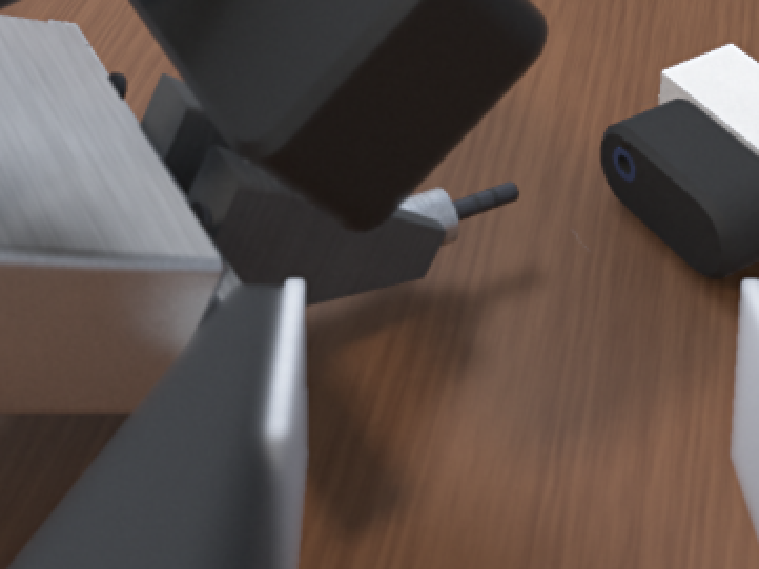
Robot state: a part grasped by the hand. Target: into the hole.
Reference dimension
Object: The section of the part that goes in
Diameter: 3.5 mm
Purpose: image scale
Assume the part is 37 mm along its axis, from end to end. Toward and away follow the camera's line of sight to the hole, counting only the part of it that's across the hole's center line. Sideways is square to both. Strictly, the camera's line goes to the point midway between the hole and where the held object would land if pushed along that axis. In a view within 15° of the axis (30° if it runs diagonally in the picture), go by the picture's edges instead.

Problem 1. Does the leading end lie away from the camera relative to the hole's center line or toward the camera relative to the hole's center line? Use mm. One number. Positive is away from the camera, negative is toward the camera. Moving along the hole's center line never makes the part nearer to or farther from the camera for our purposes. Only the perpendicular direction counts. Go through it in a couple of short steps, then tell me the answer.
Leading end at [515, 190], hole at [624, 164]
Gap along the axis ≈ 21.8 mm
Pushed straight in, it lands at [615, 148]
Its miss has a component of 1.6 px away from the camera
Scale that way ≈ 2.84 px/mm
Offset = 1.6 / 2.84 = 0.6 mm
=> 0.6
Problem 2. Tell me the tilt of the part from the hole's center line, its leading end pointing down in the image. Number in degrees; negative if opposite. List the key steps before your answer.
Leading end at [515, 190]
10 mm back along its center line: [465, 207]
If it were straight, that would be at [466, 210]
The difference has a component of 3.1 px up in the image
At about 5.99 px/mm, that's 3.1 / 5.99 = 0.5 mm
Its rear end leans asin(0.5 / 10) = 3° that way, so its leading end points down in the image
=> 3
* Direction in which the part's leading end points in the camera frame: [0.88, -0.22, 0.42]
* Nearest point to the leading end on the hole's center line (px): [524, 207]
